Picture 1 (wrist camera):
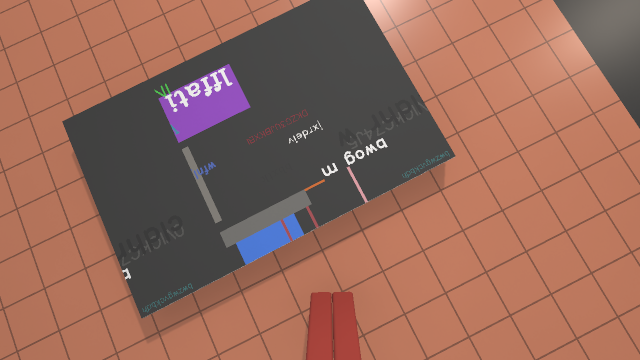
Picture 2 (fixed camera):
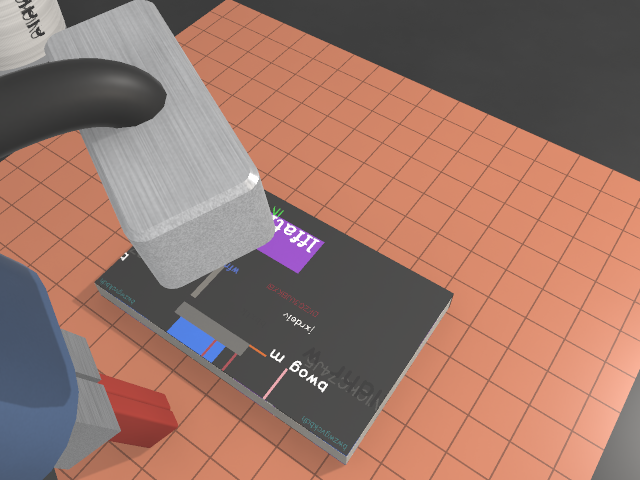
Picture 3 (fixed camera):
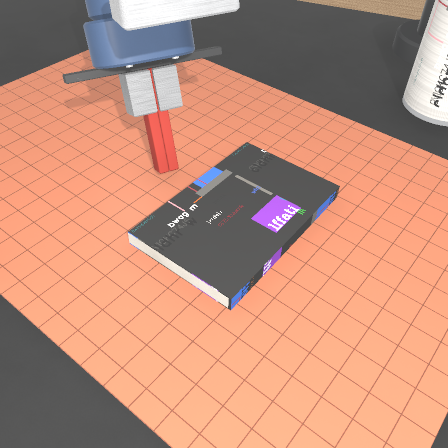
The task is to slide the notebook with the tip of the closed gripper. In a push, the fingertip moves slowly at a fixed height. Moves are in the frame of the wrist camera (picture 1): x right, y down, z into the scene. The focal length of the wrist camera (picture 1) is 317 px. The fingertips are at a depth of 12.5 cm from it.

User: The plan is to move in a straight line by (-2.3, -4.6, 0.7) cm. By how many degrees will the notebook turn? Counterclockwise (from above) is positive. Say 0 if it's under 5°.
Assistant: 0

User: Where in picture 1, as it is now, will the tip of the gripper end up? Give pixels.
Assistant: (276, 189)

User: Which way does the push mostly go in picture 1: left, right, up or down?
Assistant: up

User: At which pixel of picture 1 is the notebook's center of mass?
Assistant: (256, 141)

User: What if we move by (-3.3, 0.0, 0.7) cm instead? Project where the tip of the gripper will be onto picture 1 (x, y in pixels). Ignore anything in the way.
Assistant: (251, 301)

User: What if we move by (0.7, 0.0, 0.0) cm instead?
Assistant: (350, 307)
